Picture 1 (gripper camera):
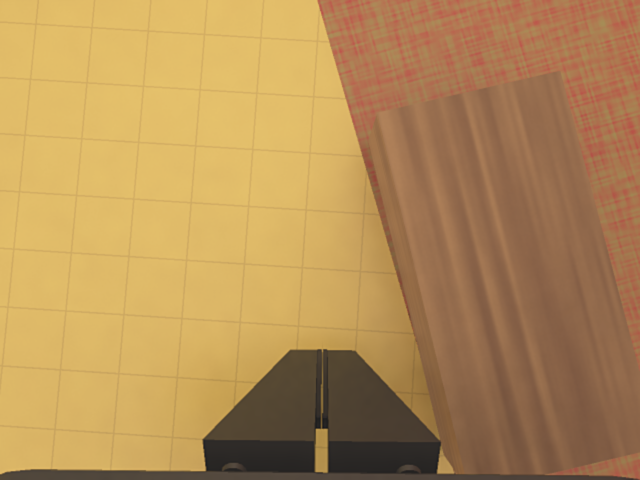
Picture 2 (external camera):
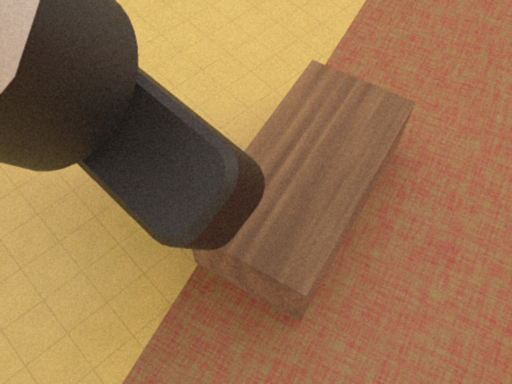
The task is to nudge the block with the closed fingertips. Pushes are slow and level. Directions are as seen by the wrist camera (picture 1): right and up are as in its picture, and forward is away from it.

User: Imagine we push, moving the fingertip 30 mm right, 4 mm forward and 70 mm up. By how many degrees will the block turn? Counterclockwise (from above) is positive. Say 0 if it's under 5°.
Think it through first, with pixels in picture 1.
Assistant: The push goes from (322, 354) to (423, 117).
In picture 1, it goes mostly up.
The center of mass is at (497, 276).
The push's line passes left of the center of mass.
Pushing up, left of the center of mass, turns it clockwise.
Answer: -23
